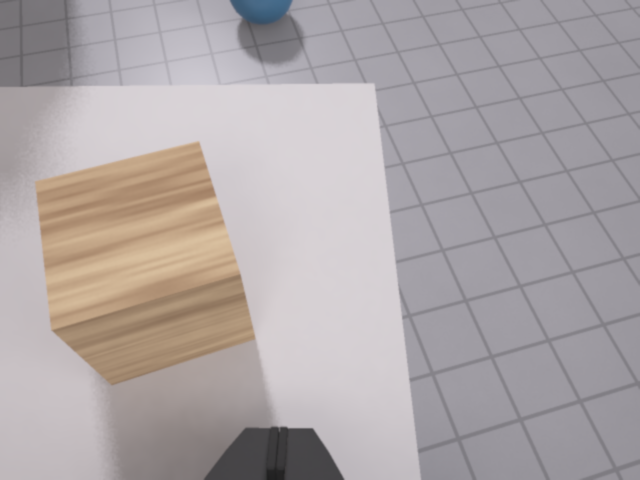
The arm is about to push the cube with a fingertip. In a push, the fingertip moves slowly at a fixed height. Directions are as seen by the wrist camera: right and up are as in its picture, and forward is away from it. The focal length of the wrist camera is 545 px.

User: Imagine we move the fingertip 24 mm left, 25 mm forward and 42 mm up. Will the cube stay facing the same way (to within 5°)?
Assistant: No.

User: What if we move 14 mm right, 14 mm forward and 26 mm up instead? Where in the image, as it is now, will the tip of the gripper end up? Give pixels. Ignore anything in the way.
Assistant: (327, 349)
